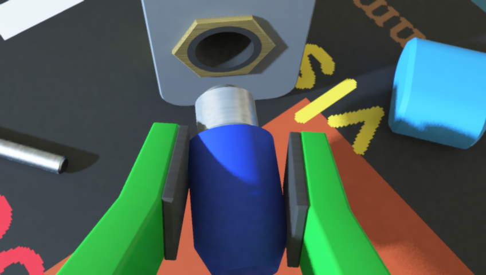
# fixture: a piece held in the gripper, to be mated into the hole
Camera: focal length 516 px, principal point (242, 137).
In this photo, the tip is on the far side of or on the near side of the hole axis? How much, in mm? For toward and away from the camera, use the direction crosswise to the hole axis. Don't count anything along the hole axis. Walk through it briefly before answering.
Tip at (223, 95), hole at (224, 50)
Gap along the axis ≈ 13.1 mm
Pushed straight in, it lands at (218, 53)
Its miss has a component of 1.8 px to the far side
Scale that way ≈ 2.34 px/mm
Offset = 1.8 / 2.34 = 0.8 mm
So: 0.8 mm to the far side

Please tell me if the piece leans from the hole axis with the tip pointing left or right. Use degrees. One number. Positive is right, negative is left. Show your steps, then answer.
Tip at (223, 95)
30 mm back along its center line: (238, 209)
If it were straight, that would be at (238, 209)
The difference has a component of 0.0 px left
At about 4.5 px/mm, that's 0.0 / 4.5 = 0.0 mm
Its tail end leans asin(0.0 / 30) = 0° that way
So: 0
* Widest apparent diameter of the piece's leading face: 41 px
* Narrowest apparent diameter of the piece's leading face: 22 px
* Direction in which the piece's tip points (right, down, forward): [-0.12, -0.88, 0.46]
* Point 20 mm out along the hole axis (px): (233, 117)
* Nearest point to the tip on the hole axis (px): (230, 93)
